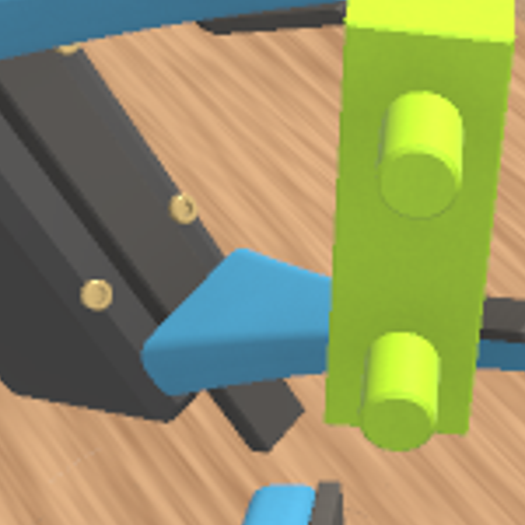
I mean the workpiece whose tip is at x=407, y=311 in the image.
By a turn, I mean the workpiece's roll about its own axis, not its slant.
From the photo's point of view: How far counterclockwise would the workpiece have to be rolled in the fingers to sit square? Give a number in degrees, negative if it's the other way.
+32

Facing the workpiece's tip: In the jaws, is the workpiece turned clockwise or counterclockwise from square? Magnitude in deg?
Clockwise, 32°
